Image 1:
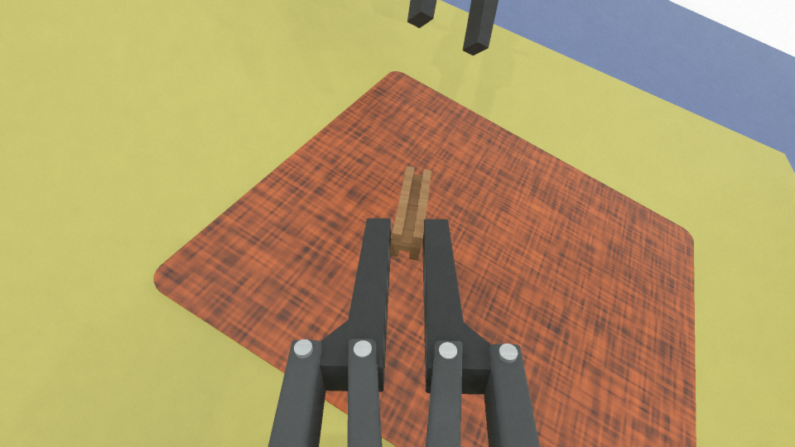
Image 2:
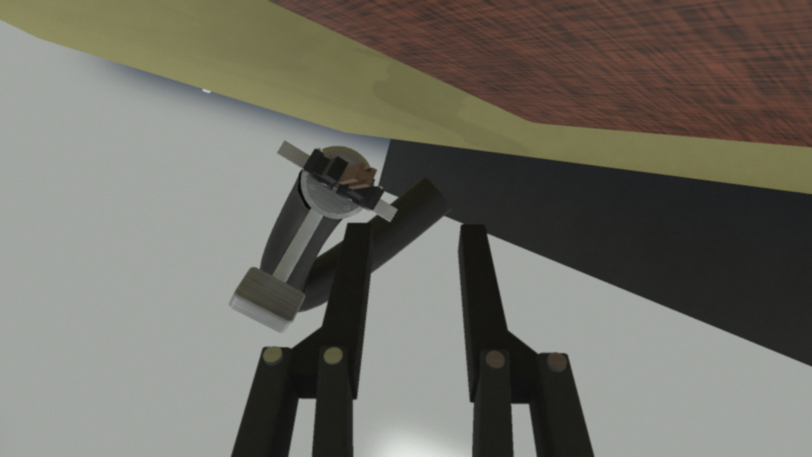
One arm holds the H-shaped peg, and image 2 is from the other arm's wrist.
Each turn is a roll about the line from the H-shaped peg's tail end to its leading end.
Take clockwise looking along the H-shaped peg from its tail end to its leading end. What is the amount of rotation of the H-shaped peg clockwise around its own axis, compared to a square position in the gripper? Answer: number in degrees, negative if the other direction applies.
+7.3
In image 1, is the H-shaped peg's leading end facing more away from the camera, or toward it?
Away
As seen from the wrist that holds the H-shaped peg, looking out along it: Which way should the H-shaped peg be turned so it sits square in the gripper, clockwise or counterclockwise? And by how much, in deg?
7.3° counterclockwise
